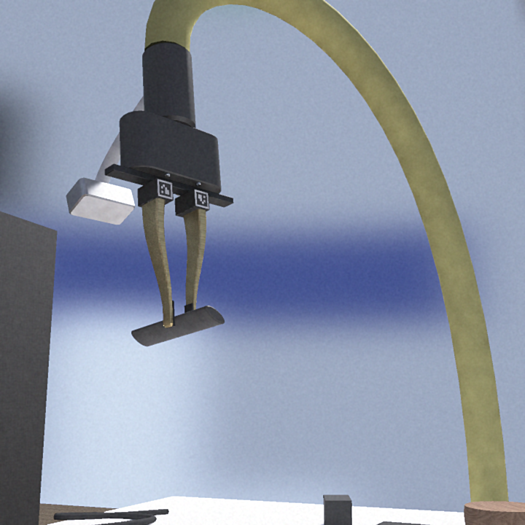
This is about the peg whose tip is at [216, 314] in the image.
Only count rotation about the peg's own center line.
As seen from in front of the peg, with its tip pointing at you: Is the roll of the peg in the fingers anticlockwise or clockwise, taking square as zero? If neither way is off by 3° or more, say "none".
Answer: Clockwise
